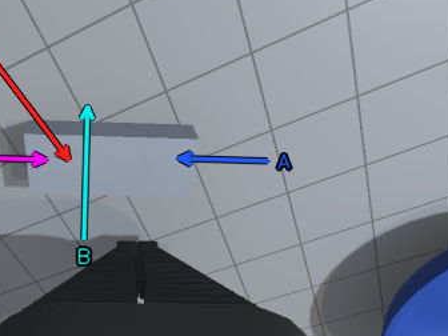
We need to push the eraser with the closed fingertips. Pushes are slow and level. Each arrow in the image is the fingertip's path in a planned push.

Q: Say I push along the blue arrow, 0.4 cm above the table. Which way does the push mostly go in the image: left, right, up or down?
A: left

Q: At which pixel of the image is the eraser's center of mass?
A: [110, 159]

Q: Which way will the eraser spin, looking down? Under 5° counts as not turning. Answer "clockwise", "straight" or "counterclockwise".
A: straight
